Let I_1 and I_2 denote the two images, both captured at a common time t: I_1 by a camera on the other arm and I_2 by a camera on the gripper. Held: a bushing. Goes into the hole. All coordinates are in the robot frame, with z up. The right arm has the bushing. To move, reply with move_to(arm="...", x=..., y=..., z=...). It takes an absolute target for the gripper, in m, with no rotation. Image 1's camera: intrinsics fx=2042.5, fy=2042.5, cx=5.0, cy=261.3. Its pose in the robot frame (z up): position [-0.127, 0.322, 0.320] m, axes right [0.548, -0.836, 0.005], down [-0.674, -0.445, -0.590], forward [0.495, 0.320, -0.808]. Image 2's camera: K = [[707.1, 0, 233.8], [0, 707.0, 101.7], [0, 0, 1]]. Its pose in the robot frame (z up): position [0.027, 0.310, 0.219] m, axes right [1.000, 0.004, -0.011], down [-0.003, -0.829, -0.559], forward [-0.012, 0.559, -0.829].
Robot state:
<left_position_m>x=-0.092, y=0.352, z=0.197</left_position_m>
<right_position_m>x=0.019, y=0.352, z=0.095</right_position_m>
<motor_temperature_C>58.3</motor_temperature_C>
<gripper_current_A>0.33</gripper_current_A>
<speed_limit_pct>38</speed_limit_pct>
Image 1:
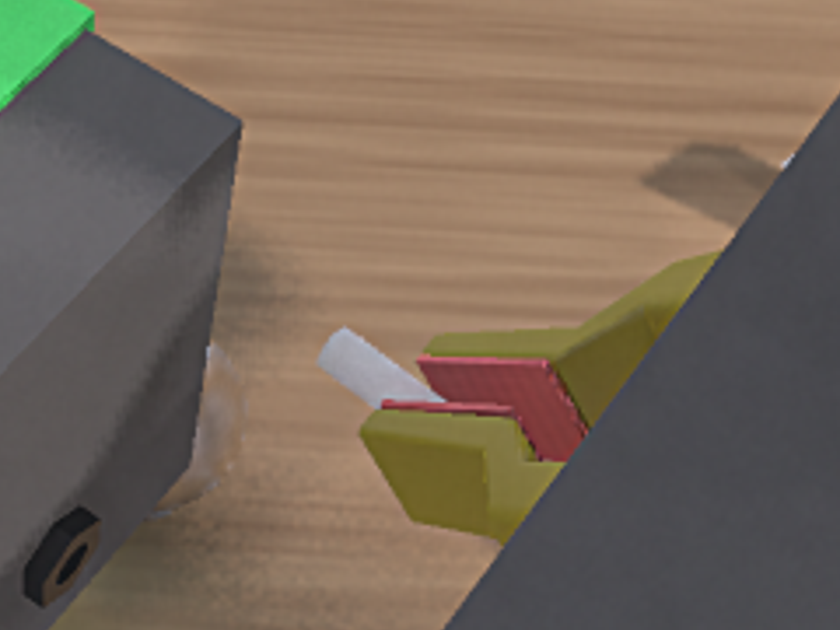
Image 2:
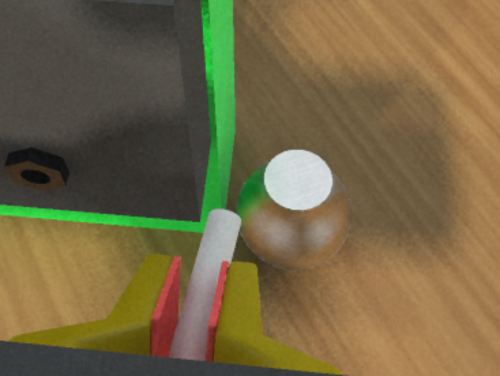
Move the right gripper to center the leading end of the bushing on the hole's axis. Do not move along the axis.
move_to(arm="right", x=-0.023, y=0.356, z=0.084)
